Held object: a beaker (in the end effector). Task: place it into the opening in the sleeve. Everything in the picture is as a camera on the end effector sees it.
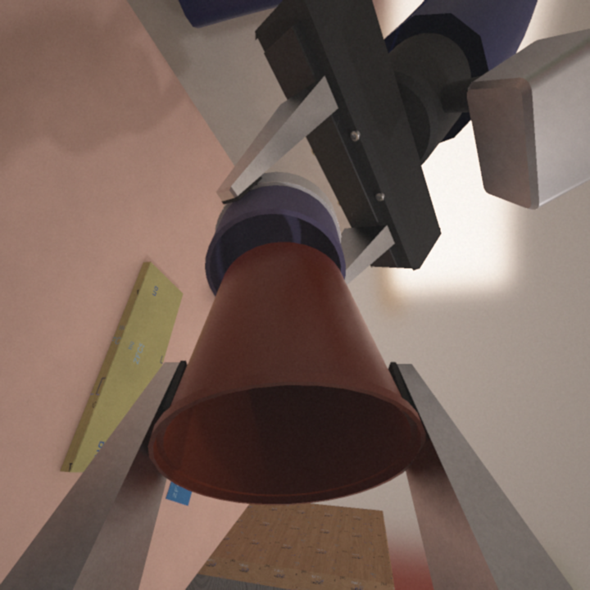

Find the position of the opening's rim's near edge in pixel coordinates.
(278, 214)
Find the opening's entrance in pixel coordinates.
(275, 276)
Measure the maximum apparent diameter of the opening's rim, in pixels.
131 px
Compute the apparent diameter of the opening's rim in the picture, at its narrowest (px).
109 px
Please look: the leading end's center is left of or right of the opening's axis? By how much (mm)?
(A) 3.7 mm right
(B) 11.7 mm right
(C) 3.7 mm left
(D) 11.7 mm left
A
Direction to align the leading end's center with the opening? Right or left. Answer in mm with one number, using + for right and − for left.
-3.7
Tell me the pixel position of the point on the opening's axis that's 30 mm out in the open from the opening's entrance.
(271, 327)
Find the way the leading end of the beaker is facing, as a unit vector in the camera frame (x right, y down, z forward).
[-0.04, -0.63, 0.78]
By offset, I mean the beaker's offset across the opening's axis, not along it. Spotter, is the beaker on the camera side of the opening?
No
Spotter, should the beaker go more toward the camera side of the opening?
Yes
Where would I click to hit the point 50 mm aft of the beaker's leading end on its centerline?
(287, 414)
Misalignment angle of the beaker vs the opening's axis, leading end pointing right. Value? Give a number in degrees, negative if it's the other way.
-3
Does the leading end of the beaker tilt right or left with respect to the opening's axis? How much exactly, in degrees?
left, 3°
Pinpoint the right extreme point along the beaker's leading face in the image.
(343, 299)
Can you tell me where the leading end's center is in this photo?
(283, 297)
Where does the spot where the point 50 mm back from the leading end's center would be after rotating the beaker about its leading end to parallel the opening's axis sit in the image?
(279, 413)
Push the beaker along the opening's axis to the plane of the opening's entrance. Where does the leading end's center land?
(283, 285)
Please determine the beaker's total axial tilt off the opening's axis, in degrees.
3°
